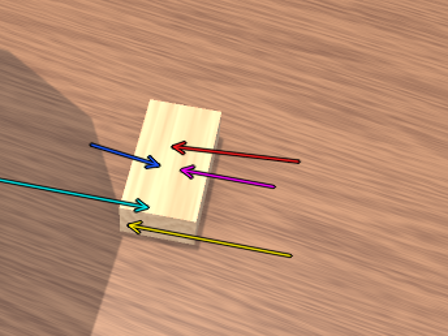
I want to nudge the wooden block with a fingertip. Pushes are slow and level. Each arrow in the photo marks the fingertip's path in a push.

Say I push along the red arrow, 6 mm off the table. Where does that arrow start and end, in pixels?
From (298, 161) to (173, 146)

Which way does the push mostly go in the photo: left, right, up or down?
left

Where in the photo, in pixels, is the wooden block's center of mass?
(171, 170)

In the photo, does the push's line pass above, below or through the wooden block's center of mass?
Above it

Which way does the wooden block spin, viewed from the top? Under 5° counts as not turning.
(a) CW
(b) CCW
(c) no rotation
b
